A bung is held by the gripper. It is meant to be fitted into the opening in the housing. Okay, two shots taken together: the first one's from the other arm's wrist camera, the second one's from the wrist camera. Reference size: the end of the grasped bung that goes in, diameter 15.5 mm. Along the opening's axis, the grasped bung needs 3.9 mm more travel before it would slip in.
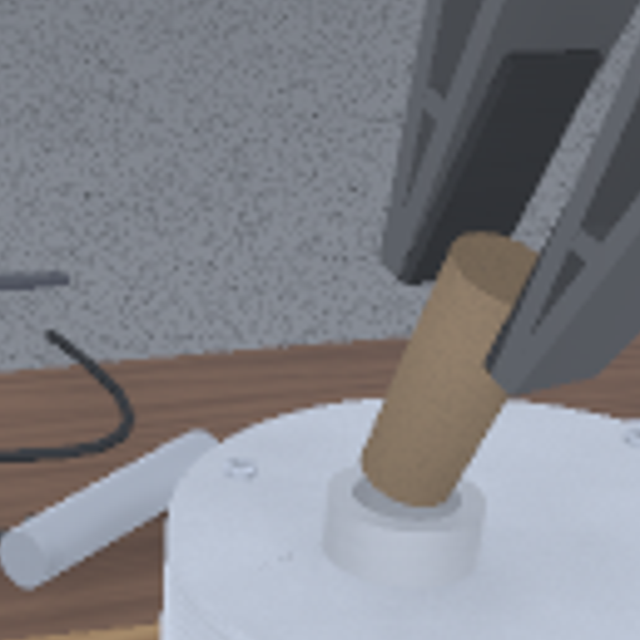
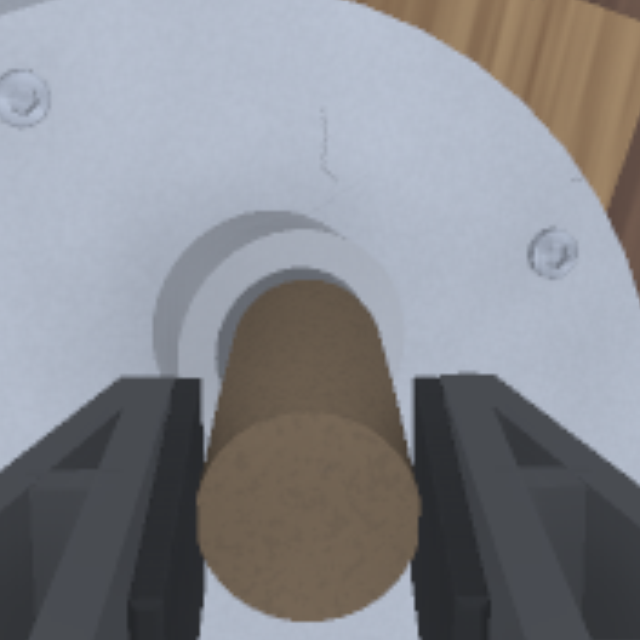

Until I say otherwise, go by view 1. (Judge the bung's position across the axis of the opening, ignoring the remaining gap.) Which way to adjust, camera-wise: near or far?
Far.

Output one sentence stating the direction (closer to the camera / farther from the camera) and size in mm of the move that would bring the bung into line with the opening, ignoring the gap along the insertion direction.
Move it 0.7 mm farther from the camera.

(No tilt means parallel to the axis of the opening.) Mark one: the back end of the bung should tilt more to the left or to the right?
left

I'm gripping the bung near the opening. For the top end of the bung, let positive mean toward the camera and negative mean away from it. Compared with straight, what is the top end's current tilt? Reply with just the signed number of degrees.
14

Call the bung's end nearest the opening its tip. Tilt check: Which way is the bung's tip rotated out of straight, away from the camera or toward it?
The tip is rotated 14° away from the camera.
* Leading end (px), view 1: (406, 473)
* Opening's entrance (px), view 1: (407, 495)
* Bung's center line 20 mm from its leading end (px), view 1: (459, 369)
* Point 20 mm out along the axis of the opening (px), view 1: (423, 368)
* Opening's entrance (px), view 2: (294, 347)
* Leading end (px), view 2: (307, 350)
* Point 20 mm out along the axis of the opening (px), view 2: (375, 413)
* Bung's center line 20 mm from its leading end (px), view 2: (307, 429)
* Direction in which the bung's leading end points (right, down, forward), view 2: [-0.01, -0.23, 0.97]
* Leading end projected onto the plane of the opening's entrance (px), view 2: (293, 339)
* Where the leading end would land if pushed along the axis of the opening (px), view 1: (403, 497)
